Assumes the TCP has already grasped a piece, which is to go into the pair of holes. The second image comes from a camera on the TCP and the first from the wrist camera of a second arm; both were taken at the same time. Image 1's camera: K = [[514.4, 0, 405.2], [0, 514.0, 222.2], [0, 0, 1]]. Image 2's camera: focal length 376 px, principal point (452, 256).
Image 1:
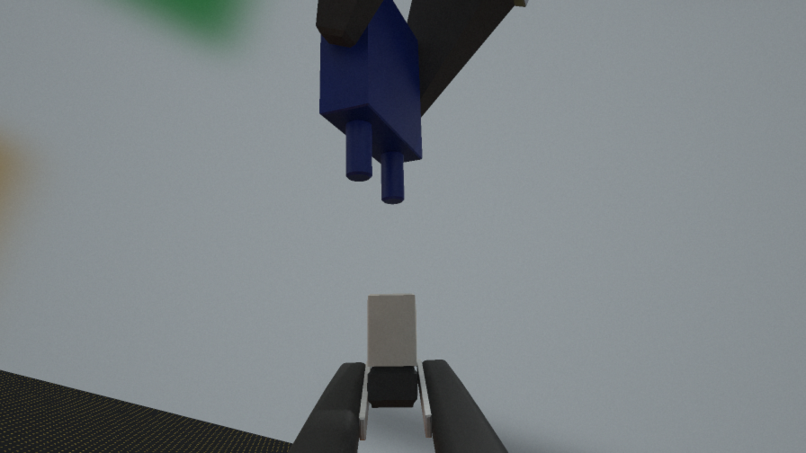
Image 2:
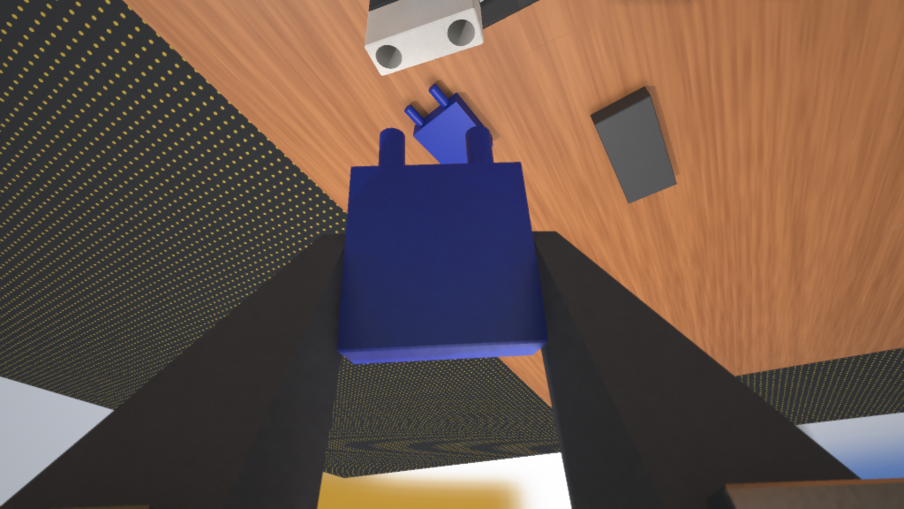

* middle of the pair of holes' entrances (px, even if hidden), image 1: (394, 302)
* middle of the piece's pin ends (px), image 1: (377, 190)
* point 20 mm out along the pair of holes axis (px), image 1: (394, 226)
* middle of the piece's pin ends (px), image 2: (435, 134)
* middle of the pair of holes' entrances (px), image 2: (424, 45)
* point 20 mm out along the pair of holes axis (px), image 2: (423, 96)
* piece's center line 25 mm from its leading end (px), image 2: (438, 217)
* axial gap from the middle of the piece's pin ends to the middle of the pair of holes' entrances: 29.4 mm
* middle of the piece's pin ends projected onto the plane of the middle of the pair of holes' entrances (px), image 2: (434, 57)
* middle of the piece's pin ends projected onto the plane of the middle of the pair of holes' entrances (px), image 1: (377, 302)
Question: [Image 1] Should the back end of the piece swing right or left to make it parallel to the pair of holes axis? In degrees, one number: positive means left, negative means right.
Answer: -1
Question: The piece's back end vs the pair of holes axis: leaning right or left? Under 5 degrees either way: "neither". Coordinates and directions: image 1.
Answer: neither
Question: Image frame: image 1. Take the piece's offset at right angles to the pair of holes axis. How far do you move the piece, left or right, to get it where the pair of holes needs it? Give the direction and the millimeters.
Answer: 4.4 mm right
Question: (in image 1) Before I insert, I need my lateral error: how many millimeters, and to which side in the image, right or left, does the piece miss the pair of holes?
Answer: 4.4 mm, left
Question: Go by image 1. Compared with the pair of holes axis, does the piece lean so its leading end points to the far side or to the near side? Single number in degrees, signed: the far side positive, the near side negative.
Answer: 1
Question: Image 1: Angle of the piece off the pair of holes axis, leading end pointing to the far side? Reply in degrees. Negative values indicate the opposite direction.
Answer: 1
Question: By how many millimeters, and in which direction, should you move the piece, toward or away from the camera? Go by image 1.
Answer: 1.2 mm away from the camera
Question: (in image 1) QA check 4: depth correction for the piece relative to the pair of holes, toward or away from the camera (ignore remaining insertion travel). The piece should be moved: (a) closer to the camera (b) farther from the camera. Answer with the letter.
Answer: b
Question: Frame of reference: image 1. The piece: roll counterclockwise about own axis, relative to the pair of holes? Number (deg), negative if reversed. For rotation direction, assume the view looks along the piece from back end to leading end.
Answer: -19
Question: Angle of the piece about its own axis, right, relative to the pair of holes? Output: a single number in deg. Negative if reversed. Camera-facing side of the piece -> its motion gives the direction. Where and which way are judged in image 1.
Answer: -19
